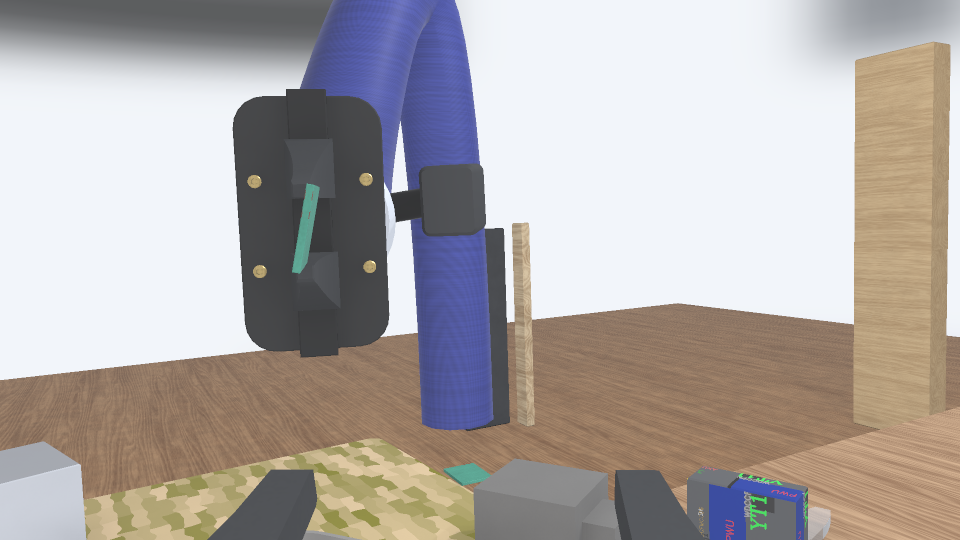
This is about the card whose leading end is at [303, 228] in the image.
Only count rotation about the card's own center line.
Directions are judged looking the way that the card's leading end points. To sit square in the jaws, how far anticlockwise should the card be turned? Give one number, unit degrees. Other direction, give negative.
-12
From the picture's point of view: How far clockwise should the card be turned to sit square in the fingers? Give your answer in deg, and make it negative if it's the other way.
-12
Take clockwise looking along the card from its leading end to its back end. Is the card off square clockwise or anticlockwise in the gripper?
Clockwise
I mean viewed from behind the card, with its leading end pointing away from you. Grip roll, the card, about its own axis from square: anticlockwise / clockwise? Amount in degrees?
12 degrees anticlockwise
